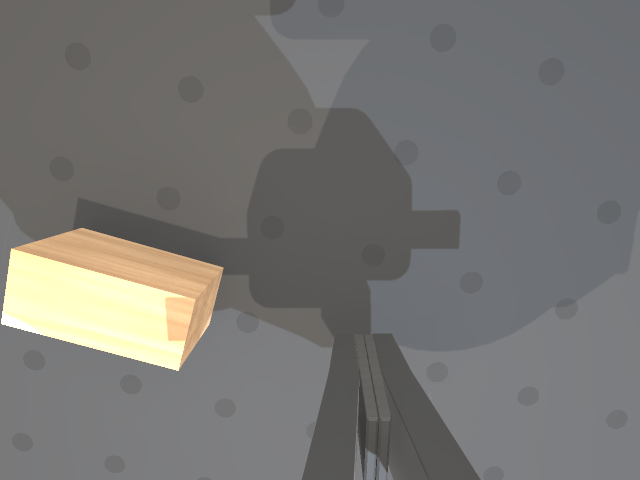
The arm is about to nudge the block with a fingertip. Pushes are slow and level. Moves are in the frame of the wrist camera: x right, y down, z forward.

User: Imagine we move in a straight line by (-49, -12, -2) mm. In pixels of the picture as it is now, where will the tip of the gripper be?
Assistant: (188, 321)

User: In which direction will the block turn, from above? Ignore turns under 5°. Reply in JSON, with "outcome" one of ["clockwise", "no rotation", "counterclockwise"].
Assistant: {"outcome": "no rotation"}

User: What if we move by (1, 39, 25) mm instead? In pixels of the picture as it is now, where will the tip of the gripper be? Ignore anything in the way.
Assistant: (357, 450)

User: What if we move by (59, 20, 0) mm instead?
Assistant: (566, 432)

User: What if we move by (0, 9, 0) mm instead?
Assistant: (362, 391)
